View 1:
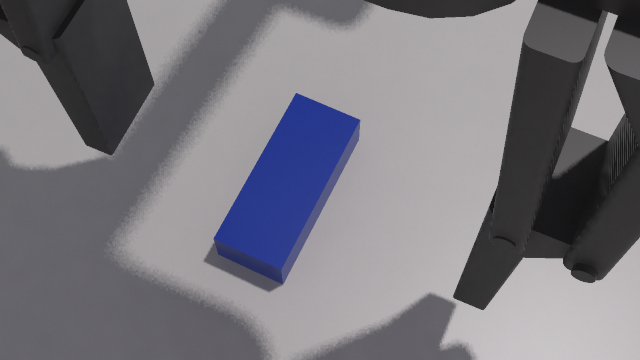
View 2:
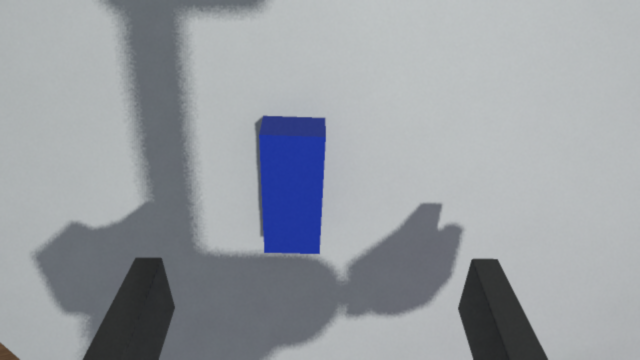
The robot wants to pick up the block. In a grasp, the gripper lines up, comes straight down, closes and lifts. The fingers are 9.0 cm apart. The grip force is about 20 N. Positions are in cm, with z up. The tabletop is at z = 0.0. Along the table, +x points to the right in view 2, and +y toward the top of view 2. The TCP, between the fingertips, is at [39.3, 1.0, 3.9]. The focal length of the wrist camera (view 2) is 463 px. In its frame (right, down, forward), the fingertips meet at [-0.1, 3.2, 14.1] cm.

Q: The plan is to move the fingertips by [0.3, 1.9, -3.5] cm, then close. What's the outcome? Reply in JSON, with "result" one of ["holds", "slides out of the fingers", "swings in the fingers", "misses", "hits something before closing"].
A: {"result": "holds"}

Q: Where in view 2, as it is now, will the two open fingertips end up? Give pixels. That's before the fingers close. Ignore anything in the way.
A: [195, 167] and [458, 168]

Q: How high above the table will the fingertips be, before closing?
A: 0.4 cm

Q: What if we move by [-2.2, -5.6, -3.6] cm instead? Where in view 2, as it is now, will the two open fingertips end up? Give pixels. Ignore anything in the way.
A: [163, 308] and [368, 309]

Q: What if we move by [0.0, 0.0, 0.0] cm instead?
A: [168, 283] and [464, 284]

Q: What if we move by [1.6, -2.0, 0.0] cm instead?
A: [228, 326] and [500, 327]

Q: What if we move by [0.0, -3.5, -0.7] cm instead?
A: [192, 335] and [441, 336]

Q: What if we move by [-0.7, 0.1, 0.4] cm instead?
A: [139, 292] and [444, 293]

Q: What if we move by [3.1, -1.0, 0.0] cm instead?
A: [274, 305] and [557, 306]

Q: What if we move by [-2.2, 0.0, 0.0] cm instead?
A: [97, 284] and [392, 285]
